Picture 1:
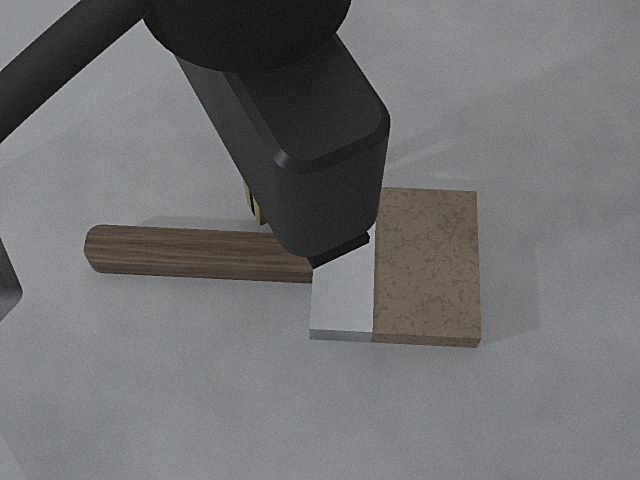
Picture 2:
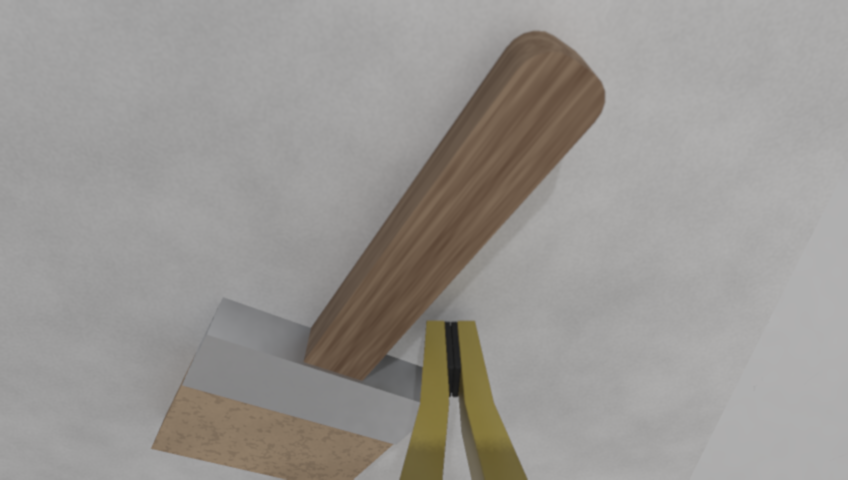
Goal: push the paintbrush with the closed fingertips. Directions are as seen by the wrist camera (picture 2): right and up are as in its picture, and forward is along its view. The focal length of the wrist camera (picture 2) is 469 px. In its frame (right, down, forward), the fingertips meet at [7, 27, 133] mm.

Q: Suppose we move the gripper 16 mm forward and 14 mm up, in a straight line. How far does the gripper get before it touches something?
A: About 6 mm

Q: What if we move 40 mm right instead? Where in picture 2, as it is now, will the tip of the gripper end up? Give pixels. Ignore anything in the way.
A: [589, 336]

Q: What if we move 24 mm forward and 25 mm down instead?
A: [445, 396]

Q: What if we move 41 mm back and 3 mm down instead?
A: [461, 393]
